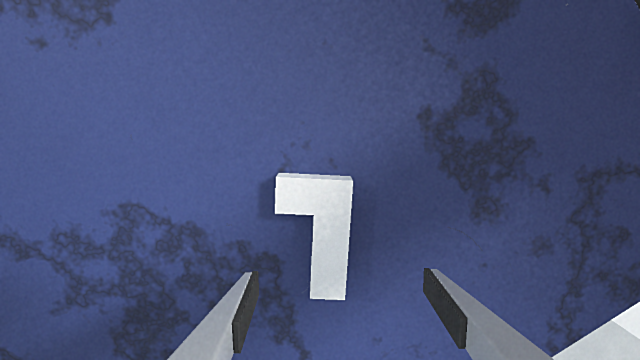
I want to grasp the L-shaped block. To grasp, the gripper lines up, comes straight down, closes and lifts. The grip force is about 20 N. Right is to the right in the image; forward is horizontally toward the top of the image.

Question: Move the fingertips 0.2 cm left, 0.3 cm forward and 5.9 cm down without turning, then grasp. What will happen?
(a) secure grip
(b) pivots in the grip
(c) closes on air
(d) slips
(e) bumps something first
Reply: c

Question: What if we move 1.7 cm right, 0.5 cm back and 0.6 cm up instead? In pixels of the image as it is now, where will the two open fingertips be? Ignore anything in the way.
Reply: [300, 299] and [469, 296]

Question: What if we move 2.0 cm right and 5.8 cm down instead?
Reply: [309, 236] and [426, 234]

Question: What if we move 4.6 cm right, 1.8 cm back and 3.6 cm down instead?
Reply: [357, 282] and [486, 280]
